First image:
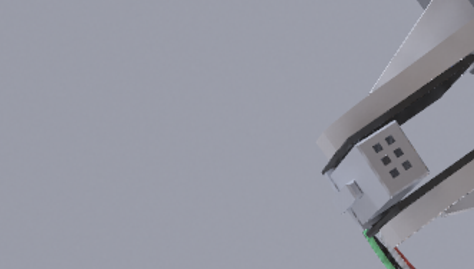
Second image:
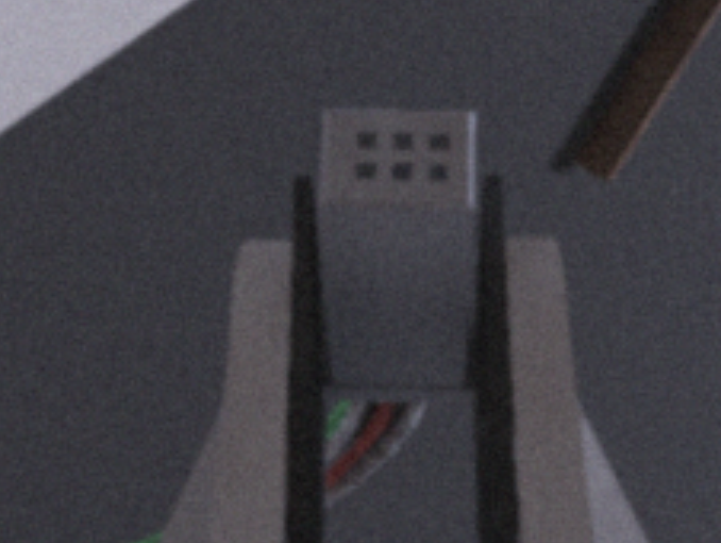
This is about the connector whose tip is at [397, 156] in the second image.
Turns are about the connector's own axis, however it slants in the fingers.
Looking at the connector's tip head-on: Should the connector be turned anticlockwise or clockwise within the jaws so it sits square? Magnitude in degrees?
anticlockwise, 2°

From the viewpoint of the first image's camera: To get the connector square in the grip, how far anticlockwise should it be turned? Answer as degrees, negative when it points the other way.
2
